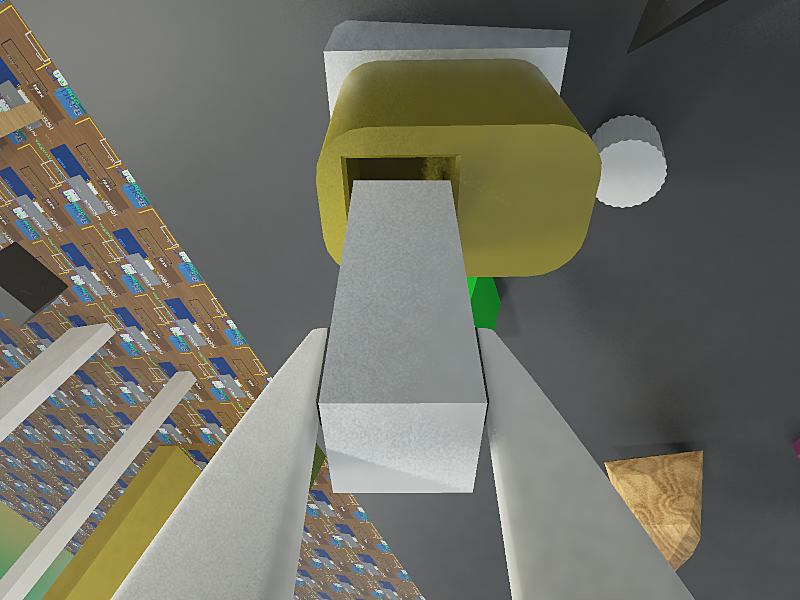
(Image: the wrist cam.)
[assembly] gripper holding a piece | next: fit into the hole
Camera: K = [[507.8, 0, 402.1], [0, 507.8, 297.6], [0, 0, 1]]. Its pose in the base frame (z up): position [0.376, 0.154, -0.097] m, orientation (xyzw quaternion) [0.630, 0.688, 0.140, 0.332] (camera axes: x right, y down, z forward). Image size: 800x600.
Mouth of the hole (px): (401, 208)
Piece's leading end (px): (402, 222)
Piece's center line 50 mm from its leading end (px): (402, 388)
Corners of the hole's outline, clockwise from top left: (345, 160), (456, 158), (451, 250), (353, 252)
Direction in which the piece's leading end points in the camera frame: [0.00, -0.63, 0.77]
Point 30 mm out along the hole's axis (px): (401, 288)
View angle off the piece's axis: 31°
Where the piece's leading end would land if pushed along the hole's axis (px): (402, 217)
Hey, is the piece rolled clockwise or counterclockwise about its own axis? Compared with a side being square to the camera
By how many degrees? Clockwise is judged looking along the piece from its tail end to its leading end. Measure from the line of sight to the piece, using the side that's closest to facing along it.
0°
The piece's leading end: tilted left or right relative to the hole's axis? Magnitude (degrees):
0°
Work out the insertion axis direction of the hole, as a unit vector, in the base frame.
[0.00, -0.28, -0.96]
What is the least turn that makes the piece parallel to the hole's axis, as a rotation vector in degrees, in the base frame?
[0, 0, 0]
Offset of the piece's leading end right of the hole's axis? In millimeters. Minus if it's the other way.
0.1
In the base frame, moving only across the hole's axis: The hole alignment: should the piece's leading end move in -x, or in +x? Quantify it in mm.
-x, 2.4 mm
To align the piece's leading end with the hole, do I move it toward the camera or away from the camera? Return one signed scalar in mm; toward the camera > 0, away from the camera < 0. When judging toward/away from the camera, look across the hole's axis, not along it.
2.4
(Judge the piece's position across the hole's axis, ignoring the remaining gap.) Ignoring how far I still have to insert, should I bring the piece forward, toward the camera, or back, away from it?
I should bring it forward.
